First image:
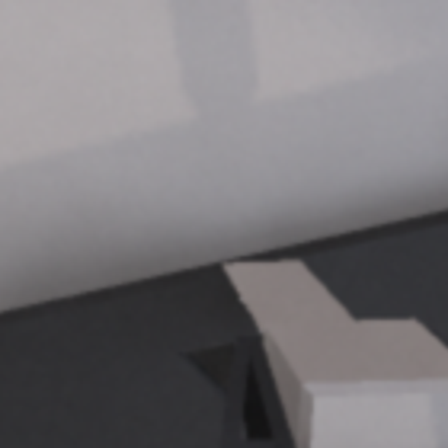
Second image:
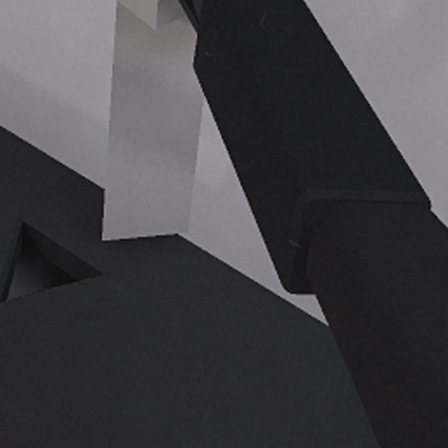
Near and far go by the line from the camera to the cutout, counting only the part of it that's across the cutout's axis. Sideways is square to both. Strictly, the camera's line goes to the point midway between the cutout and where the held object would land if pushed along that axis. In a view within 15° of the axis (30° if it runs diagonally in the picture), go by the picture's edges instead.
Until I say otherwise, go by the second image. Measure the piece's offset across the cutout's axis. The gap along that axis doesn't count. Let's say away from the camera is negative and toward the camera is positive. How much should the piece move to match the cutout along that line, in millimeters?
+7.7 mm

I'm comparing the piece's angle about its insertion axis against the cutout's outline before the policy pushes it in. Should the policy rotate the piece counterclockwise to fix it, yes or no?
Yes.

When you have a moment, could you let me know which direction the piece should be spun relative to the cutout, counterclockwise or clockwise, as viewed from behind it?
Counterclockwise

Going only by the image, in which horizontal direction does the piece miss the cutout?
Rightward

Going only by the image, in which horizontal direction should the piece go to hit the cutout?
Leftward

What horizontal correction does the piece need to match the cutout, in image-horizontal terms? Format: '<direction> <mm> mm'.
left 13.6 mm
